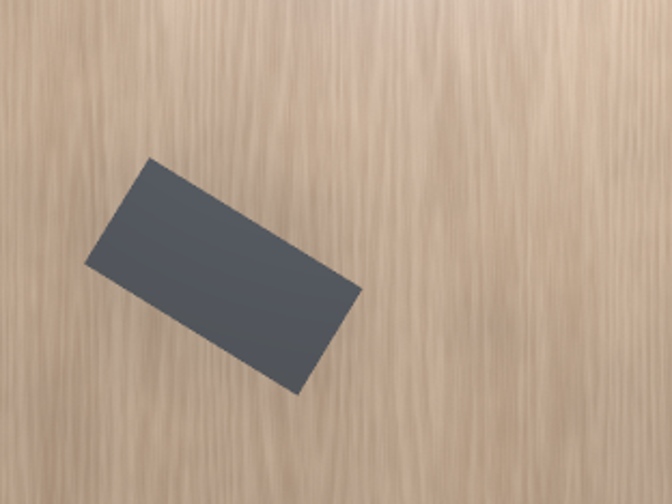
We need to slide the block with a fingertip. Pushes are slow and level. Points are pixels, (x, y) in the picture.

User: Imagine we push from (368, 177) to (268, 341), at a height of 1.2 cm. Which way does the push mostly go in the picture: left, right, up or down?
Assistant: down

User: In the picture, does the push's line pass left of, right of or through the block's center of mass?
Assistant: Right of it

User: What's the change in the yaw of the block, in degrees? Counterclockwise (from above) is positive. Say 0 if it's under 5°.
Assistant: -45
